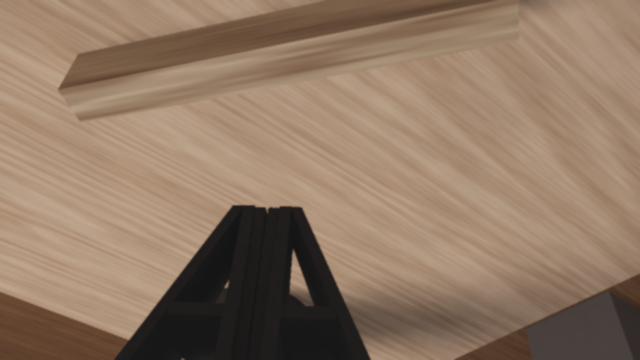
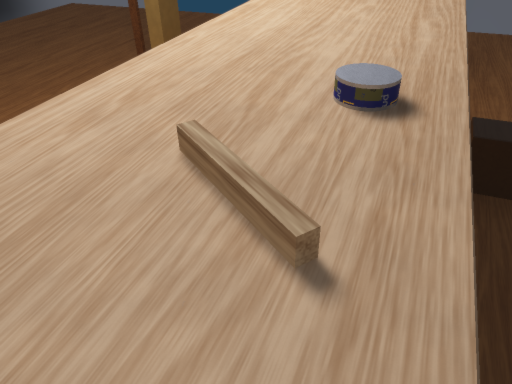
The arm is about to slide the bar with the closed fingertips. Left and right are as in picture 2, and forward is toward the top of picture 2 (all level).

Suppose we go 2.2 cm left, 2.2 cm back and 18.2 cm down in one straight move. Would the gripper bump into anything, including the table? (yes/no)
no
